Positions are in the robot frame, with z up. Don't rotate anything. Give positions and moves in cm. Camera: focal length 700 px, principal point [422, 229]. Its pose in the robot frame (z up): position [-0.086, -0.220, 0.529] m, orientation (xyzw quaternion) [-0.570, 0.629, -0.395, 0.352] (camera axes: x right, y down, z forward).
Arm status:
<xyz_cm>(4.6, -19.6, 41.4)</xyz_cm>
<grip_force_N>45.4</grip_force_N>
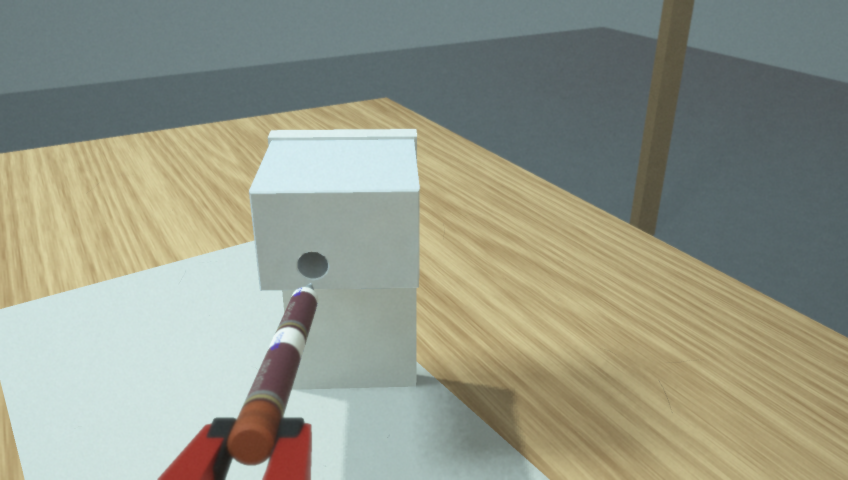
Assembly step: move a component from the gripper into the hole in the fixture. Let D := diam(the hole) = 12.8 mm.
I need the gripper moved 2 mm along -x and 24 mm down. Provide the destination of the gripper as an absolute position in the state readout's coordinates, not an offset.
(4.4, -19.6, 39.0)
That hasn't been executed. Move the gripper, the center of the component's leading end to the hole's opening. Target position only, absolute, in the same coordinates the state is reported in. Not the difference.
(5.4, -19.7, 41.8)
